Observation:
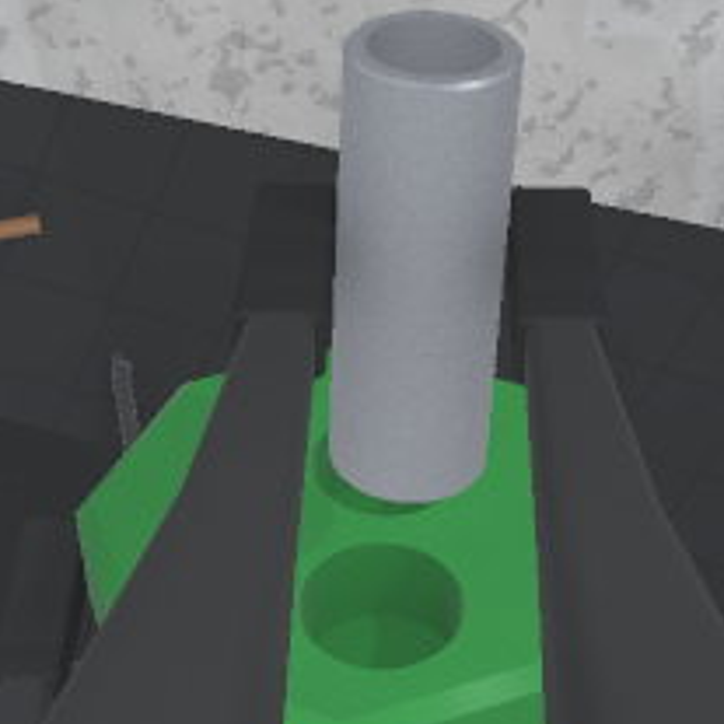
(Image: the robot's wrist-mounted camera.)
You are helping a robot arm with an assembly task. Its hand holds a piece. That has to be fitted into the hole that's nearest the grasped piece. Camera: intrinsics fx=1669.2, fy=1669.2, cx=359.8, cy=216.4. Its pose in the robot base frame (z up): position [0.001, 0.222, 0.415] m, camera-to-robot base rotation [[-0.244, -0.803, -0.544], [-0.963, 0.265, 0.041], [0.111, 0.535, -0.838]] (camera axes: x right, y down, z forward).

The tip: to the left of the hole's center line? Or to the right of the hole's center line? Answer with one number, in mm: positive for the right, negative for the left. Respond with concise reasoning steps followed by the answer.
Tip at [407, 450], hole at [381, 603]
Gap along the axis ≈ 21.2 mm
Pushed straight in, it lands at [405, 581]
Its miss has a component of 24.4 px to the right
Scale that way ≈ 8.38 px/mm
Offset = 24.4 / 8.38 = 2.9 mm
So: +2.9

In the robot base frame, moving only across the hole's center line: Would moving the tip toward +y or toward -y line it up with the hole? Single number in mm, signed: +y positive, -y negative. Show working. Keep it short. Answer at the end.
Move to the right ≈ -2.9 mm, along [-0.24, -0.96, 0.13]
Move further from the camera ≈ -3.6 mm, along [0.01, -0.14, -0.99]
y: -2.9 × -0.96 + -3.6 × -0.14 = 3.3 mm
So: +3.3

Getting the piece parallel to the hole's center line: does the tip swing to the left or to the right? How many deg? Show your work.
Tip at [407, 450]
50 mm back along its center line: [433, 47]
If it were straight, that would be at [412, 64]
The difference has a component of 21.1 px to the right
At about 10.35 px/mm, that's 21.1 / 10.35 = 2.0 mm
Its rear end leans asin(2.0 / 50) = 2° that way, so its tip points to the left
So: 2 degrees right

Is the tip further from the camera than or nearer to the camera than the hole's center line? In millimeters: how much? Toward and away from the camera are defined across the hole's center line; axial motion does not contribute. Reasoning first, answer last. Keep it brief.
Tip at [407, 450], hole at [381, 603]
Gap along the axis ≈ 21.2 mm
Pushed straight in, it lands at [405, 581]
Its miss has a component of 22.6 px further from the camera
Scale that way ≈ 6.35 px/mm
Offset = 22.6 / 6.35 = 3.6 mm
So: 3.6 mm further

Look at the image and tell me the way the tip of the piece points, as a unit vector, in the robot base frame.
[-0.96, 0.28, 0.03]

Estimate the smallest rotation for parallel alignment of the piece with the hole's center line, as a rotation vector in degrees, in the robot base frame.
[-1, -4, 3]

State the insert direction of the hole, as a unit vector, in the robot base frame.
[-0.97, 0.23, -0.04]

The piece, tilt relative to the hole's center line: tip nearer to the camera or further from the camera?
Nearer

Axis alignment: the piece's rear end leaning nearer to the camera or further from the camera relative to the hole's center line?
Further

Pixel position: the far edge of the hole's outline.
[382, 543]

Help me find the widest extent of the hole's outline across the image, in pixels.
165

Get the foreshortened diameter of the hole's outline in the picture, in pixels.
126

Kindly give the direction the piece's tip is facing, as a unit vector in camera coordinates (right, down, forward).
[-0.04, 0.86, 0.51]
